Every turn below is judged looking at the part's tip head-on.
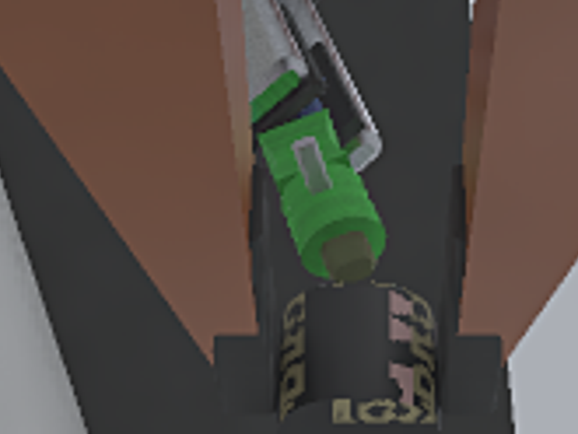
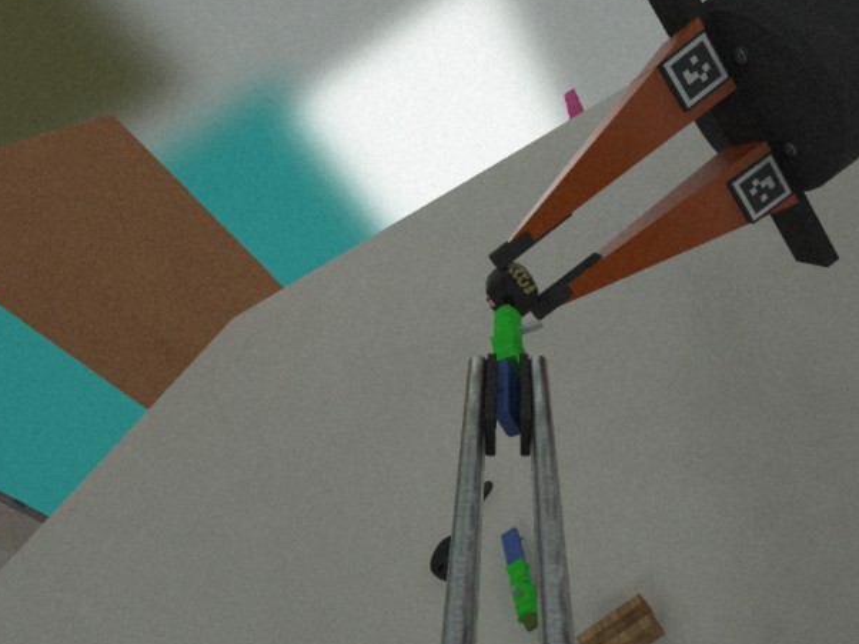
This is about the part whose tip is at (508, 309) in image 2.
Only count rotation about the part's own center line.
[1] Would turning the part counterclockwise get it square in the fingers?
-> Yes
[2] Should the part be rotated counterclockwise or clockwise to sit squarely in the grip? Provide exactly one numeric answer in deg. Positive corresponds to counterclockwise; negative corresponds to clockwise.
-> 23
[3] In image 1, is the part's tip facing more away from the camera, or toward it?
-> Toward
